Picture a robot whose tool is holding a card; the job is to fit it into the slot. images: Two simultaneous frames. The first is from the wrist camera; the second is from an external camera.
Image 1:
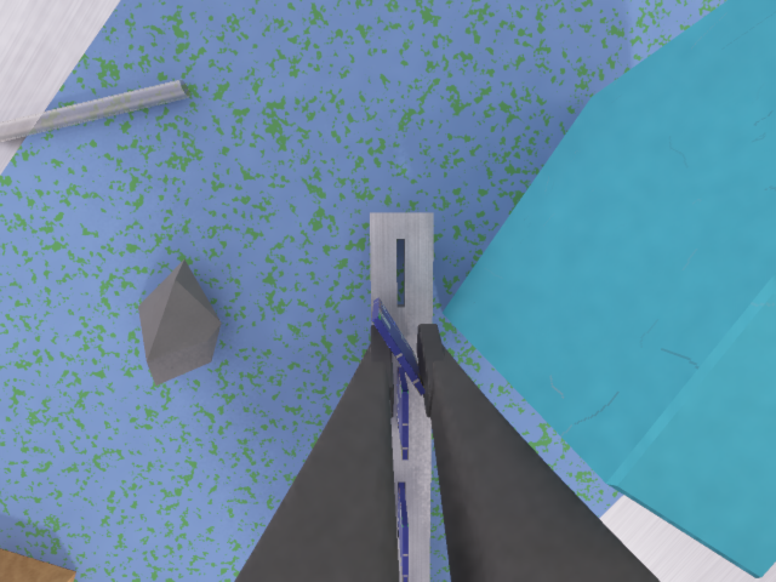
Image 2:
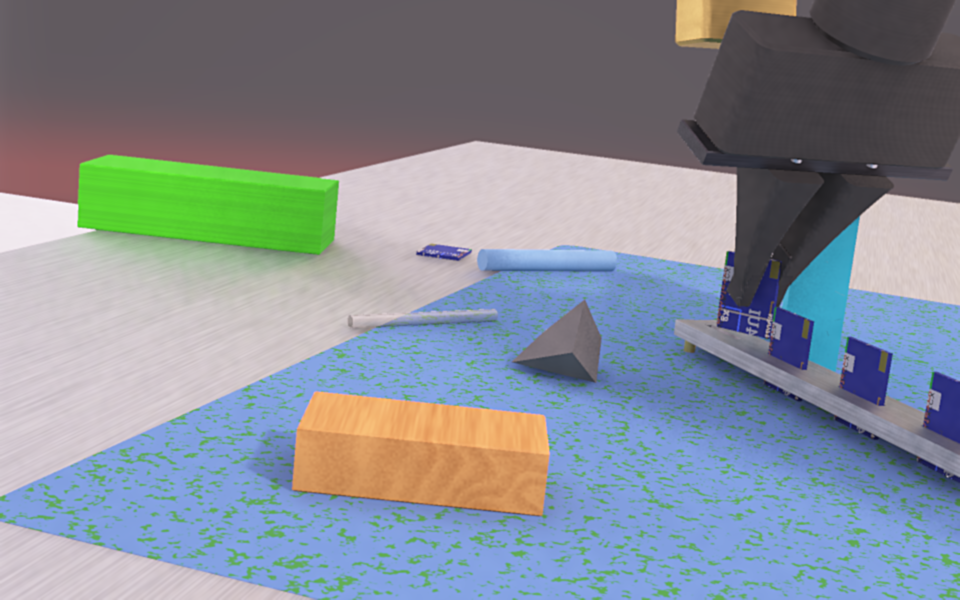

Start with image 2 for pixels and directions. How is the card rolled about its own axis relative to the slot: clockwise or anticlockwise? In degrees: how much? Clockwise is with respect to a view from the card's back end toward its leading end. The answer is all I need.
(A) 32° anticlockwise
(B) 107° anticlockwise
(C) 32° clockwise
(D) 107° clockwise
A
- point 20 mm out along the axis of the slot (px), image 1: (405, 278)
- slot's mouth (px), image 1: (400, 273)
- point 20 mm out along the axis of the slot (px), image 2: (730, 285)
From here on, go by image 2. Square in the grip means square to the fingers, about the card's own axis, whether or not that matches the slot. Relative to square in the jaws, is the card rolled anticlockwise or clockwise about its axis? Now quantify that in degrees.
anticlockwise, 32°
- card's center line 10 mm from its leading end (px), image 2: (746, 308)
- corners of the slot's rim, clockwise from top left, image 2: (705, 324), (711, 324), (742, 339), (736, 339)
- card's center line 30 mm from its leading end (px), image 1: (399, 354)
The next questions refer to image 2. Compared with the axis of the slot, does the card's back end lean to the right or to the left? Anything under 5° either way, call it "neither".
neither
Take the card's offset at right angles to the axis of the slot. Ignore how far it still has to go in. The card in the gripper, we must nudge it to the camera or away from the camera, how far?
Away from the camera, 17.0 mm.
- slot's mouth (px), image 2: (723, 331)
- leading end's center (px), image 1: (394, 326)
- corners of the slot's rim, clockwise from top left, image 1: (396, 238), (405, 238), (405, 307), (396, 307)
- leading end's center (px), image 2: (743, 332)
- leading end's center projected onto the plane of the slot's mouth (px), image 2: (741, 342)
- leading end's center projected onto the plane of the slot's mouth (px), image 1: (393, 323)
